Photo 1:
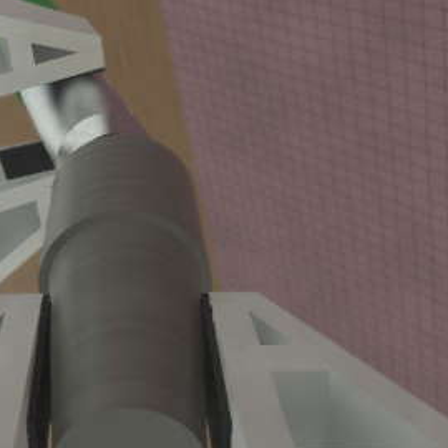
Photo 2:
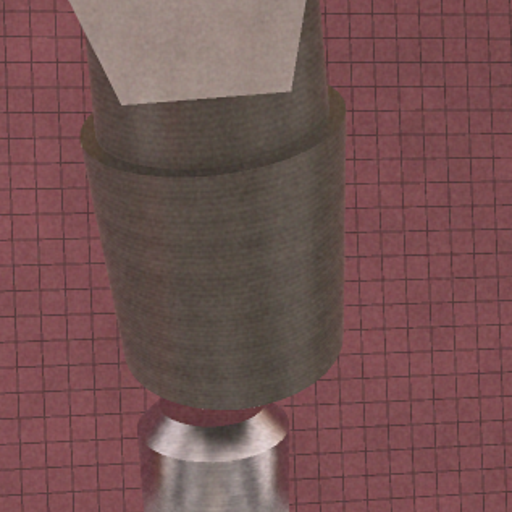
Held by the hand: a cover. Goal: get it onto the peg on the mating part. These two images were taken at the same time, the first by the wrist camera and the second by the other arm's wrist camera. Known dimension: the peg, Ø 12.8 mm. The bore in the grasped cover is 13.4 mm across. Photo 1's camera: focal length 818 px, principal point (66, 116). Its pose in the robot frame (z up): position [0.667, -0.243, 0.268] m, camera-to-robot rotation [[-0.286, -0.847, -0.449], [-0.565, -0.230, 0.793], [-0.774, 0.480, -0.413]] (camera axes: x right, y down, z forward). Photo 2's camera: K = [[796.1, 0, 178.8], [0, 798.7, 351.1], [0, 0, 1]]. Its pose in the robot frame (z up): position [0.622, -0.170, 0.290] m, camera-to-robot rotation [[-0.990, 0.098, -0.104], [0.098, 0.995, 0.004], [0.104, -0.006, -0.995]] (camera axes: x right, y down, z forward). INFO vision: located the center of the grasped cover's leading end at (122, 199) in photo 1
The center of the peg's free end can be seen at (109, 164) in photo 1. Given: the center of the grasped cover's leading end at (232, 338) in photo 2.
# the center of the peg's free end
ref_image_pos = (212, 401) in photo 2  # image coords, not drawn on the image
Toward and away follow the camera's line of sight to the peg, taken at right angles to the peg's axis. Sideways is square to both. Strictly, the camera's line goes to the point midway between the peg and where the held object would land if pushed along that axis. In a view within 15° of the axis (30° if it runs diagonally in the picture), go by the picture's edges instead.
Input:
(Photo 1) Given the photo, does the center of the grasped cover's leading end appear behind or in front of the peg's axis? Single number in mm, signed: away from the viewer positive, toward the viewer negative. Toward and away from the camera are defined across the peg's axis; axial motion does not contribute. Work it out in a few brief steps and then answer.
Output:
Photo 1: leading end at (122, 199), peg at (109, 164)
Photo 2: leading end at (232, 338), peg at (212, 401)
Let g be the gap along the axis, d the offset away from photo 1's camera, and s the offset to the right in photo 1
s ≈ -0.8 mm
In photo 1 it looks 4.4 mm out along the axis: 0.52 g + 0.85 d + 0.01 s = 4.4
In photo 2 it looks 5.0 mm out along the axis: 0.9 g + 0.15 d + 0.42 s = 5.0
Solving: g = 5.6 mm, d = 1.7 mm
Answer: 1.7

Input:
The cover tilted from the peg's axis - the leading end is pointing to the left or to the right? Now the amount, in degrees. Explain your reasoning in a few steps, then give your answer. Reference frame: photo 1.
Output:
Leading end at (122, 199)
30 mm back along its center line: (126, 361)
If it were straight, that would be at (218, 362)
The difference has a component of 77.8 px to the left
At about 11.27 px/mm, that's 77.8 / 11.27 = 6.9 mm
Its back end leans asin(6.9 / 30) = 13° that way, so its leading end points to the right
Answer: right, 13°

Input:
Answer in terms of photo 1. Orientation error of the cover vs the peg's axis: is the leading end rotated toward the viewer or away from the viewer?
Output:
away
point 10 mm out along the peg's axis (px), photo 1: (132, 203)
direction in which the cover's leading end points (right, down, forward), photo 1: [0.05, -0.38, 0.92]
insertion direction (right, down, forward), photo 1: [-0.23, -0.40, 0.89]
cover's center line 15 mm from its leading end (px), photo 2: (215, 165)
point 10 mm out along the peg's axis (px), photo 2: (207, 287)
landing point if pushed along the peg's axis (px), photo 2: (234, 401)
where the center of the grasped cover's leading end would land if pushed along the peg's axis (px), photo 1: (109, 177)
